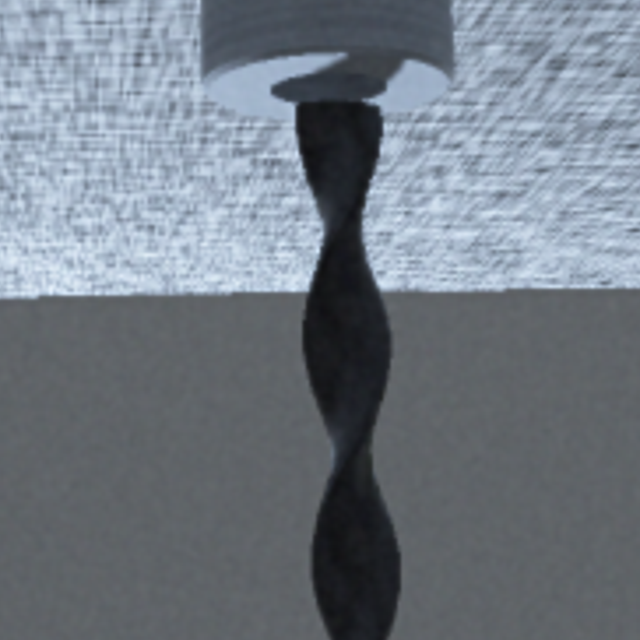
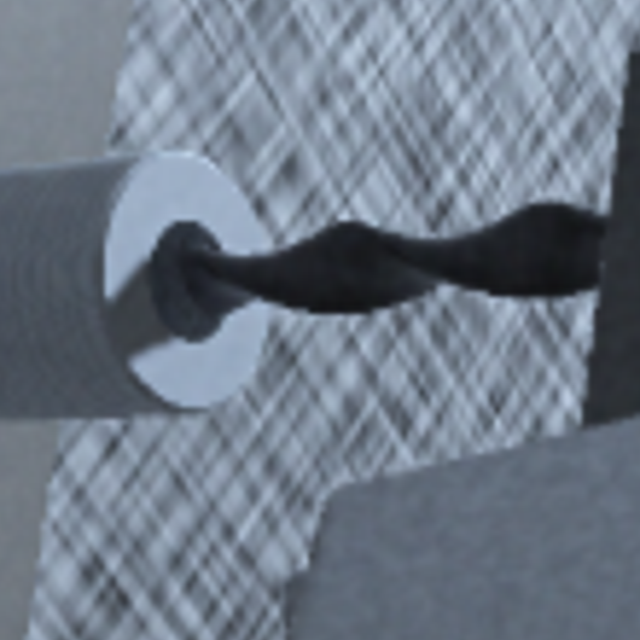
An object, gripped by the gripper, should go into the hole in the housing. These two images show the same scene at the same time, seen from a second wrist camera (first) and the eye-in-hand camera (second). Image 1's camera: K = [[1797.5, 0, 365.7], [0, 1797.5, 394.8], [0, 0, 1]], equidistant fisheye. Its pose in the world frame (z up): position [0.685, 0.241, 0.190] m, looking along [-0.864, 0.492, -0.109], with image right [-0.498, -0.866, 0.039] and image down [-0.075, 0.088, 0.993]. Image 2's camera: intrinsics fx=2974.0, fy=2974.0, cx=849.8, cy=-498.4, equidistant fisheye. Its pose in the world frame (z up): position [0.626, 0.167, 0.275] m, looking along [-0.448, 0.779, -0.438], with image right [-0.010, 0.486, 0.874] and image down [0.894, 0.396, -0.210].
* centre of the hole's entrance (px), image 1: (328, 89)
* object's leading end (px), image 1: (338, 106)
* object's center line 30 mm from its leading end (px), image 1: (357, 602)
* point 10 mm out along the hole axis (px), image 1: (334, 248)
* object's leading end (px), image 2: (198, 279)
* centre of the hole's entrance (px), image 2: (190, 281)
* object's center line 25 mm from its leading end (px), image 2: (553, 248)
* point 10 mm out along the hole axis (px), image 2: (323, 270)
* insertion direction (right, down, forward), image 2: [-0.87, 0.21, 0.44]
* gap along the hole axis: 1.2 mm
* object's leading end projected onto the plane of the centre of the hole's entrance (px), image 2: (182, 280)
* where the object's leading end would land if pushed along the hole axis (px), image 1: (337, 87)
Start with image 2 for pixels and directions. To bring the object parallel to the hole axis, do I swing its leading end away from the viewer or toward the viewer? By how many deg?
0°
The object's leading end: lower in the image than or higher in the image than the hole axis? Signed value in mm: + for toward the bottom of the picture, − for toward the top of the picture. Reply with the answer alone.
-0.1
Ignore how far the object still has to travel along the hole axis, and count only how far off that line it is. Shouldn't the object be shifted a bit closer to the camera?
No
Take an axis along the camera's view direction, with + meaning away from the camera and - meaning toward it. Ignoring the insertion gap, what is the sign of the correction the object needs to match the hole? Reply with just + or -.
+
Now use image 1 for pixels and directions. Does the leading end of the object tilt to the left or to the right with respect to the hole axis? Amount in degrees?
0°
